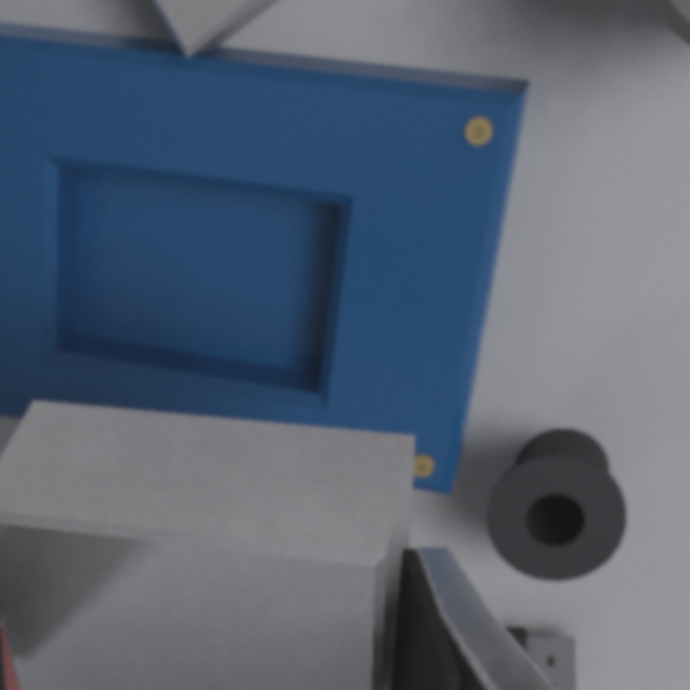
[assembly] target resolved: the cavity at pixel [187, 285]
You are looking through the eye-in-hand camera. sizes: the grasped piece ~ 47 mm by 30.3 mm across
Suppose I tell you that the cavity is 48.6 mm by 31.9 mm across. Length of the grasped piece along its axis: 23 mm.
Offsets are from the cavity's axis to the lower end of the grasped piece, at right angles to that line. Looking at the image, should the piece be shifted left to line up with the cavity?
Yes
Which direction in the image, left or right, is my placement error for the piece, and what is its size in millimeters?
Right, 24.5 mm
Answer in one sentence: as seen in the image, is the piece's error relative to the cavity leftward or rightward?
Its error is rightward.
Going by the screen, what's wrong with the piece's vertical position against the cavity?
It's low
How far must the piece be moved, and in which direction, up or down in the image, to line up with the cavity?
10.8 mm up
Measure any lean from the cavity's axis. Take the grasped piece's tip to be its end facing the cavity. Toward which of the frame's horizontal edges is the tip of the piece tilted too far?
Toward the top edge
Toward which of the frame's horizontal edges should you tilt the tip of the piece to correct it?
Toward the bottom edge
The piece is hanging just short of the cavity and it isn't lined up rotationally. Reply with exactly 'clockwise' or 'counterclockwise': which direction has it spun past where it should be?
counterclockwise
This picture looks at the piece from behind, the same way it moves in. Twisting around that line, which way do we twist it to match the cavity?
Clockwise.
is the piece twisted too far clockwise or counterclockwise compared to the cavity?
counterclockwise
